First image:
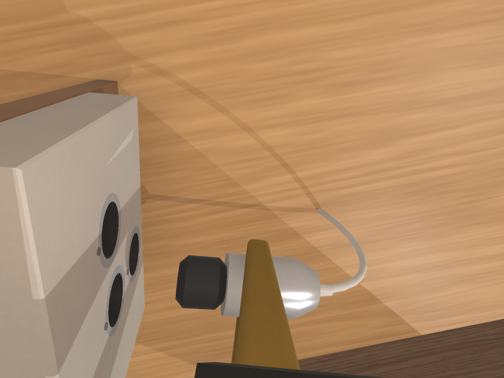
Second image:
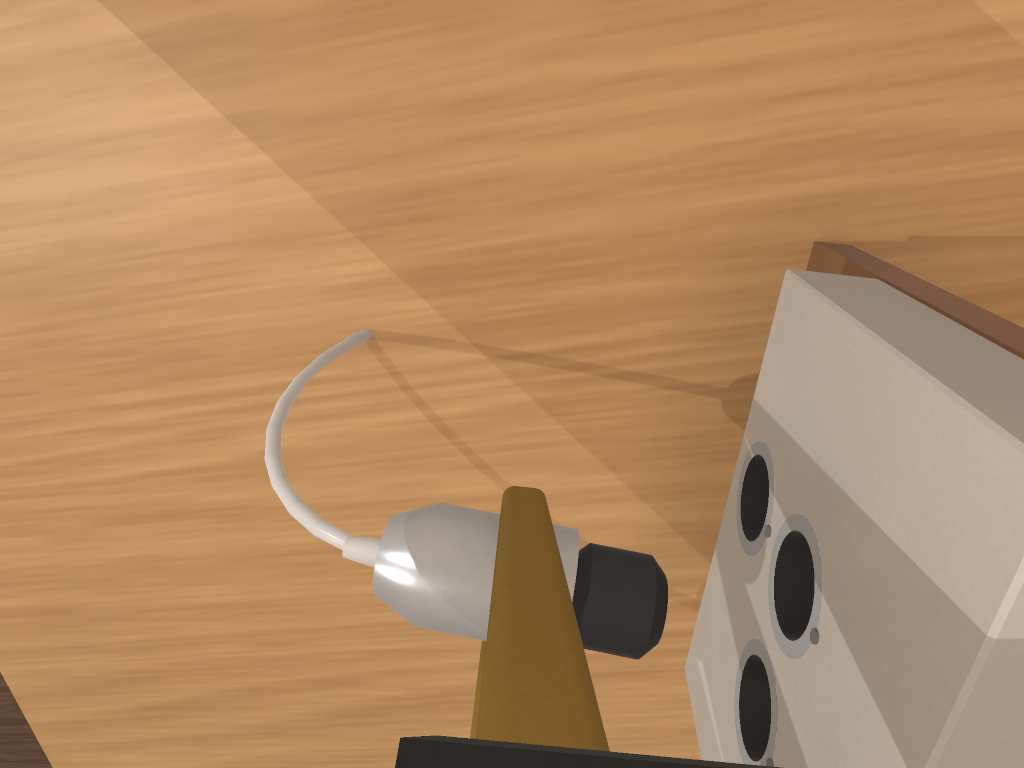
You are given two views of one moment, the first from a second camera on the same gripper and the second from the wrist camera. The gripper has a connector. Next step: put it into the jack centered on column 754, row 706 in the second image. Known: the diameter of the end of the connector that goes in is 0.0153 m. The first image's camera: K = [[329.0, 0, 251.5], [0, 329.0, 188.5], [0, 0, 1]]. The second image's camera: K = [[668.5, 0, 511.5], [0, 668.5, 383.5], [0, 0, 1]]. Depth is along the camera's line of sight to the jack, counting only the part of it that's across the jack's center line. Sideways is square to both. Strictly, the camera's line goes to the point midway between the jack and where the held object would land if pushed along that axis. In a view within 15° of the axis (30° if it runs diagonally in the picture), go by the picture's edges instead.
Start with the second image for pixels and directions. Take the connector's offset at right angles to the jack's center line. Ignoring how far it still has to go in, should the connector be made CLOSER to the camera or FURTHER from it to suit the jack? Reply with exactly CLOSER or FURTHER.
FURTHER
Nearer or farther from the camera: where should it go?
farther
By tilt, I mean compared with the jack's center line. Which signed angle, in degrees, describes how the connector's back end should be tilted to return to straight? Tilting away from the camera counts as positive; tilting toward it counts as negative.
+2°
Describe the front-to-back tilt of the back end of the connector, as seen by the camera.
Leaning toward the camera
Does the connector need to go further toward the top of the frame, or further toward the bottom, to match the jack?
Further toward the bottom
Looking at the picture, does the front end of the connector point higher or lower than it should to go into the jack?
lower
